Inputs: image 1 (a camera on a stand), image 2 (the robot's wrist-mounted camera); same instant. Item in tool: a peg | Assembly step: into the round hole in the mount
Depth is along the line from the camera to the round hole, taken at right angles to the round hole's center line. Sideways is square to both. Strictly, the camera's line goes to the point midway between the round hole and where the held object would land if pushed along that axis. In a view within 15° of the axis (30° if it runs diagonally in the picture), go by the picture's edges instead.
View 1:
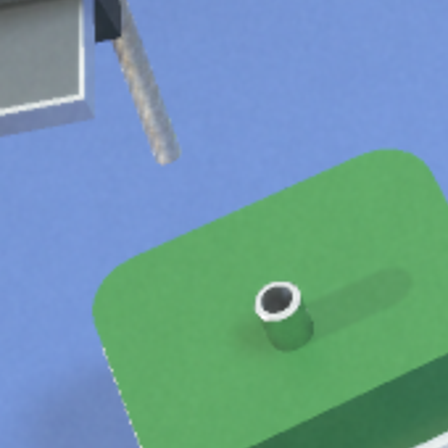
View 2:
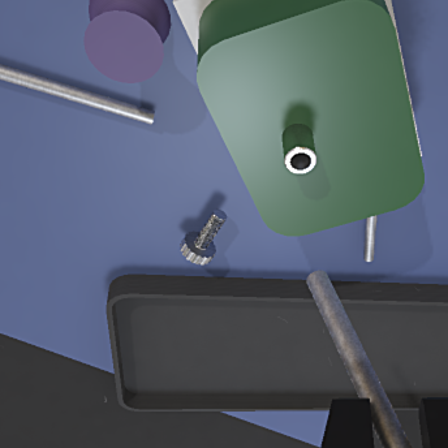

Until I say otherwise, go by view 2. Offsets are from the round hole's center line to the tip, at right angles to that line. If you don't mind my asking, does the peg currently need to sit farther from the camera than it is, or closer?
farther

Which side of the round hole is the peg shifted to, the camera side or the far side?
The camera side, 6.8 mm.

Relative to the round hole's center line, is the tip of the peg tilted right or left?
Left

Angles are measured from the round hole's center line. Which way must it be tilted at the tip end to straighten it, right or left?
right
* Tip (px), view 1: [168, 155]
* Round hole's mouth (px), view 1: [276, 299]
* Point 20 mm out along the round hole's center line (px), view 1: [250, 239]
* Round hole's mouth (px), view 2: [300, 161]
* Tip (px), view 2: [316, 278]
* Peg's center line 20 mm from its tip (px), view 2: [350, 350]
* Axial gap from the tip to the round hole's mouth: 49.3 mm
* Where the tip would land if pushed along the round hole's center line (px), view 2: [298, 140]
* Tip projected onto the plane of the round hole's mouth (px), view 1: [241, 309]

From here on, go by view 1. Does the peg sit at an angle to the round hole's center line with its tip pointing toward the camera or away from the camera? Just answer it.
Toward

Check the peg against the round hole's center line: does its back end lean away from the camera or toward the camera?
Away
